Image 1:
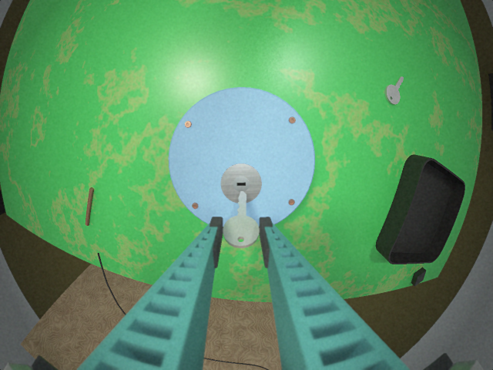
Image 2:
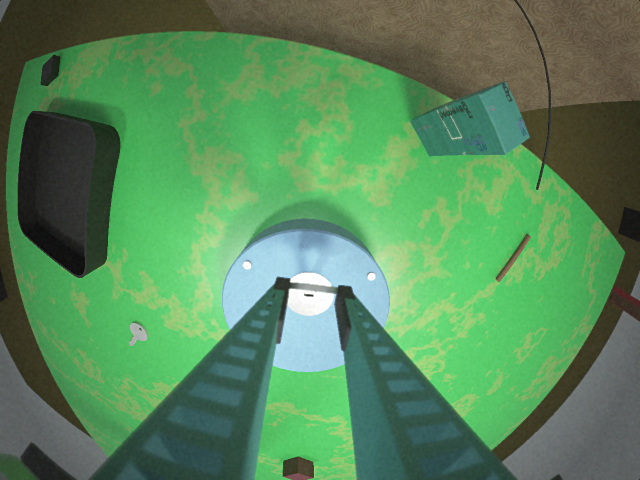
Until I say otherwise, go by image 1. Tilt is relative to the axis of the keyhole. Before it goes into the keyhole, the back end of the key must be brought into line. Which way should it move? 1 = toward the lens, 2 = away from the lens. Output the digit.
1
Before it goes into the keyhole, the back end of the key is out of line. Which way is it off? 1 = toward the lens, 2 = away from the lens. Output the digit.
2
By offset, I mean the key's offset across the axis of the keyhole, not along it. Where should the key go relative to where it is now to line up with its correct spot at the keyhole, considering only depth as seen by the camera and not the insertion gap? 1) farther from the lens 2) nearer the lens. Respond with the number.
2
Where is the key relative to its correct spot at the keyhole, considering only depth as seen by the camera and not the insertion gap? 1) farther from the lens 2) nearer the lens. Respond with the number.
1
